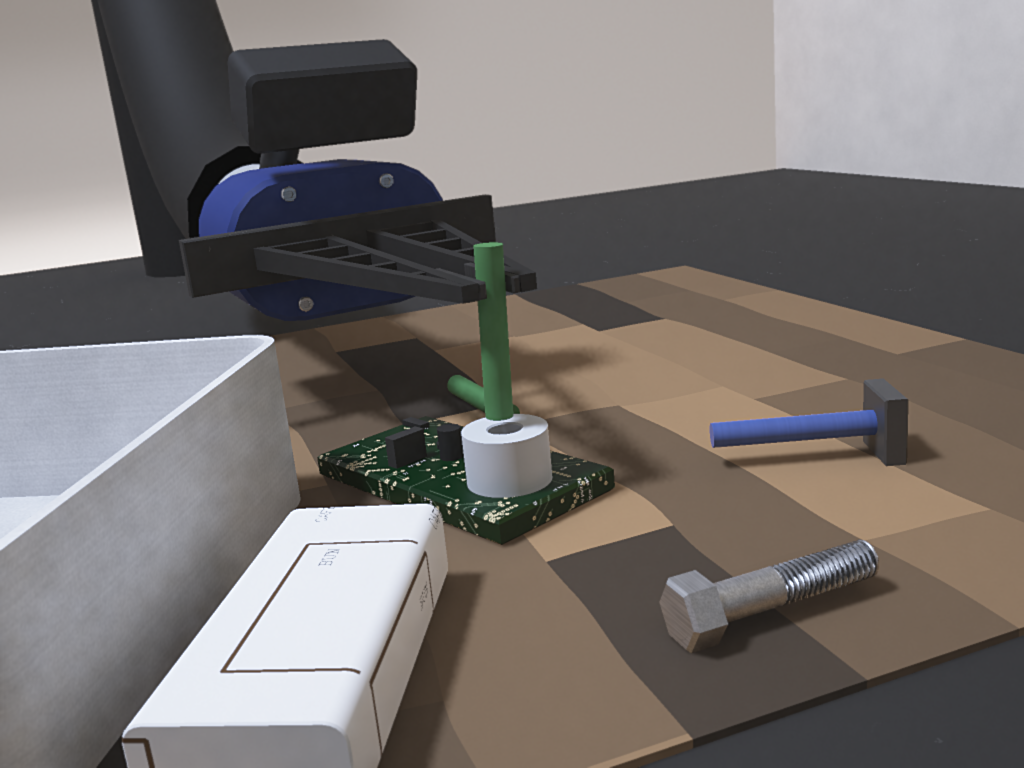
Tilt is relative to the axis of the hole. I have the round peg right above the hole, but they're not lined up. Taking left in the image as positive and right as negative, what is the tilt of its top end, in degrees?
-2°
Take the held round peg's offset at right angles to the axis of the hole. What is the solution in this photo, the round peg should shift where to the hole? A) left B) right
B
